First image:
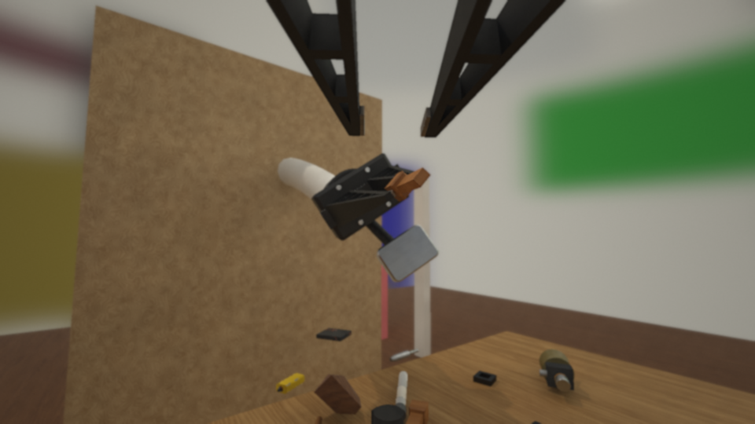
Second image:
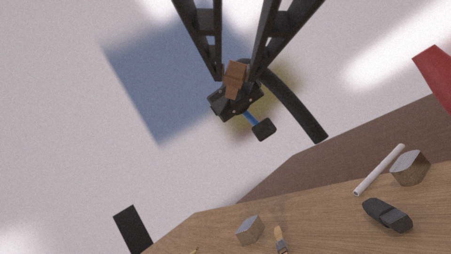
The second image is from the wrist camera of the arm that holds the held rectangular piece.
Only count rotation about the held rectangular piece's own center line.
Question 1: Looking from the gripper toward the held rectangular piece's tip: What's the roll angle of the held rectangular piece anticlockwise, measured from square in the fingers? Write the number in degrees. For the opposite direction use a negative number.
-16

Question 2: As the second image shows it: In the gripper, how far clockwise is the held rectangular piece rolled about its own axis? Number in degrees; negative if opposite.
16

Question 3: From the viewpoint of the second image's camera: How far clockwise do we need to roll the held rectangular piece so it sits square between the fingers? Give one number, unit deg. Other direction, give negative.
-16

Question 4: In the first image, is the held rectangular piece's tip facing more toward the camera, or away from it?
toward
